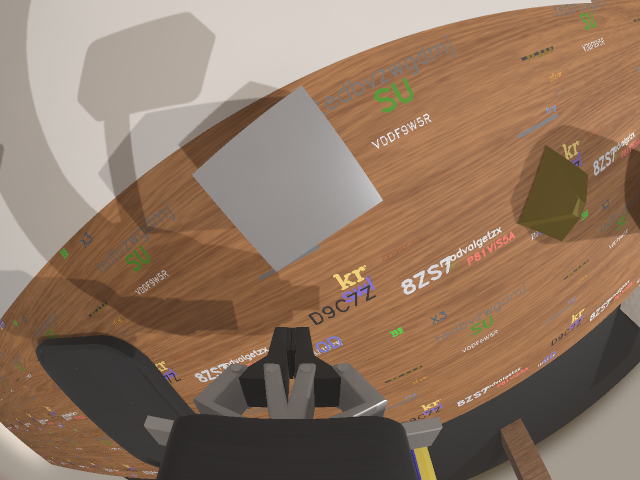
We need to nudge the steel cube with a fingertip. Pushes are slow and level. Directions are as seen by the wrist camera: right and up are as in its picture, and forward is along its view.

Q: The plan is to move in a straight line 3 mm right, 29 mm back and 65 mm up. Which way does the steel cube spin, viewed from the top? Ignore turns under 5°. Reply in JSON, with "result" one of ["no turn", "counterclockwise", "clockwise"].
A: {"result": "clockwise"}

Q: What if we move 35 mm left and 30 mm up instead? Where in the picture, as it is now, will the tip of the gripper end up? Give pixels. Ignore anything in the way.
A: (225, 284)

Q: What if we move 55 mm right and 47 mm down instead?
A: (391, 413)
